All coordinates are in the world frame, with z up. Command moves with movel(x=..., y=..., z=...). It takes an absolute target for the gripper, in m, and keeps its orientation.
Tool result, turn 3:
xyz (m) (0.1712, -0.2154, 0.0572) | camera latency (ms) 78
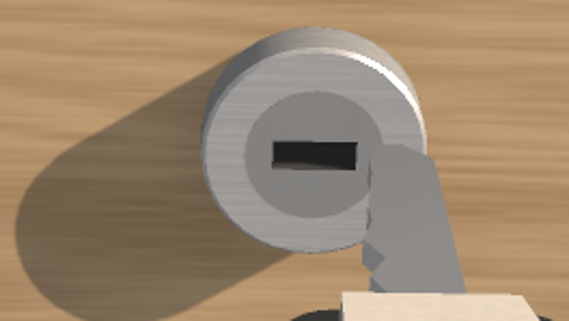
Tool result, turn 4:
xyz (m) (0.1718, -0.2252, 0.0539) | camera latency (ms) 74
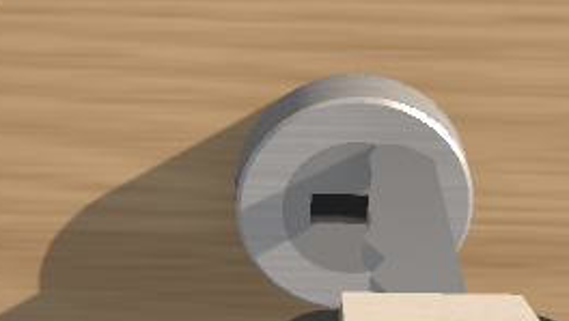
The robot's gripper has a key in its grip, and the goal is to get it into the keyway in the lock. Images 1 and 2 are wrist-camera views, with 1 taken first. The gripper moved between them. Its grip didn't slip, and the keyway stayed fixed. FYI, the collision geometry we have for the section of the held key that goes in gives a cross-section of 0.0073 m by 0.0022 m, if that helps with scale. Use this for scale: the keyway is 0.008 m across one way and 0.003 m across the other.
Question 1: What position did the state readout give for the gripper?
(0.1718, -0.2252, 0.0539)
